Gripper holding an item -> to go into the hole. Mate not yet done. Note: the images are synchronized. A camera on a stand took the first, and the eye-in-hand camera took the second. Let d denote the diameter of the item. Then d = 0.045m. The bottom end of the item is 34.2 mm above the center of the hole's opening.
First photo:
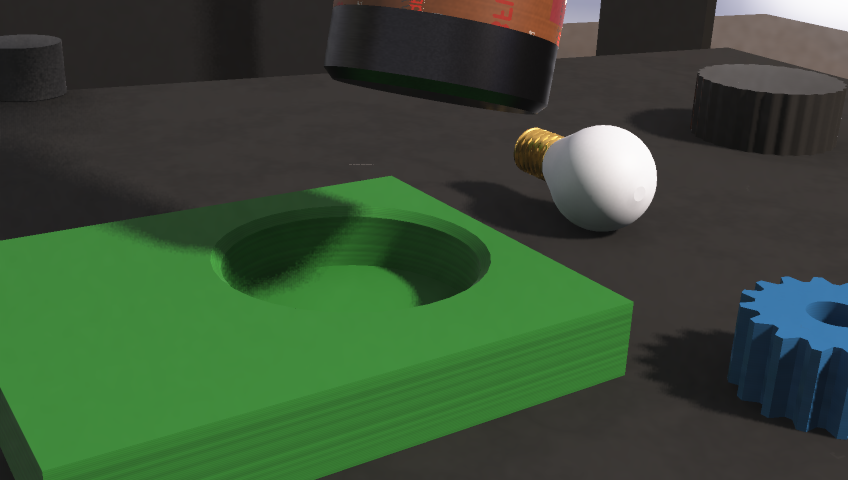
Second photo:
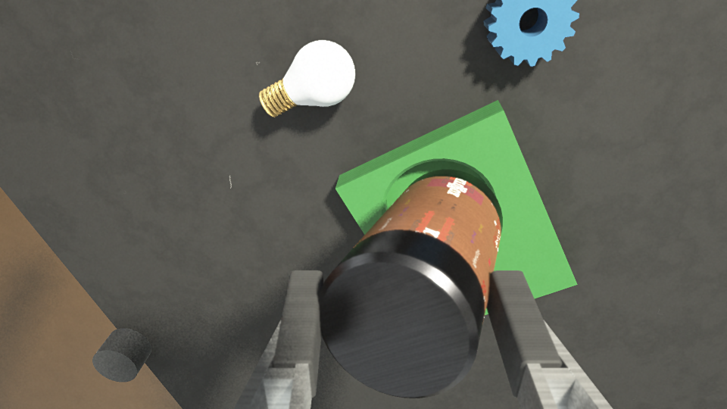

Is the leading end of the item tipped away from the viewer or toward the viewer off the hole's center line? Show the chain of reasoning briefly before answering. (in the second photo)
Leading end at (449, 218)
50 mm back along its center line: (423, 268)
If it were straight, that would be at (459, 293)
The difference has a component of 23.6 px toward the viewer
At about 2.34 px/mm, that's 23.6 / 2.34 = 10.1 mm
Its back end leans asin(10.1 / 50) = 12° that way, so its leading end points away from the viewer
Answer: Away

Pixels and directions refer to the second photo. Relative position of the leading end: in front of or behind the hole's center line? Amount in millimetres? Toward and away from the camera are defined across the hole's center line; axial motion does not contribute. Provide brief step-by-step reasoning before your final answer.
The second photo: leading end at (449, 218), hole at (438, 211)
The first photo: leading end at (433, 96), hole at (352, 252)
Let g be the gap along the axis, d the offset away from the second photo's camera, and s the offset to the right in the second photo
s ≈ 4.6 mm
In the second photo it looks 3.6 mm out along the axis: 0.5 g + 0.87 d - 0.02 s = 3.6
In the first photo it looks 31.0 mm out along the axis: 0.93 g - 0.07 d - 0.37 s = 31.0
Solving: g = 34.0 mm, d = -15.3 mm
Answer: 15.3 mm in front

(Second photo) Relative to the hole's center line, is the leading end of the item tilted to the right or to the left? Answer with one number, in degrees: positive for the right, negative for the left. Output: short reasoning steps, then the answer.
Leading end at (449, 218)
50 mm back along its center line: (423, 268)
If it were straight, that would be at (459, 293)
The difference has a component of 32.5 px to the left
At about 2.97 px/mm, that's 32.5 / 2.97 = 10.9 mm
Its back end leans asin(10.9 / 50) = 13° that way, so its leading end points to the right
Answer: 13

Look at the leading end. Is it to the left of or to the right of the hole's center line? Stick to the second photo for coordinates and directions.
Right
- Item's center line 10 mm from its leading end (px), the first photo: (442, 46)
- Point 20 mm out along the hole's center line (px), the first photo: (352, 161)
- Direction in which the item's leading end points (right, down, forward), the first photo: [-0.17, 0.98, 0.10]
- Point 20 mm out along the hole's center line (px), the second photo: (440, 232)
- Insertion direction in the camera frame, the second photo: [0.09, -0.49, 0.86]
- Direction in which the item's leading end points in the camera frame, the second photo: [0.34, -0.32, 0.89]
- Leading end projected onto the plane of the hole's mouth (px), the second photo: (444, 183)
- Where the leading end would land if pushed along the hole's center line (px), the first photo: (428, 255)

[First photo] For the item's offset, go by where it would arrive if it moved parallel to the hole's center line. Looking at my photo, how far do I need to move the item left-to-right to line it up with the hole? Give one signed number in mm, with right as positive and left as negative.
-16.1 mm

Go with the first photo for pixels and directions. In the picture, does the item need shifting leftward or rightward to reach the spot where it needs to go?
It needs shifting leftward.
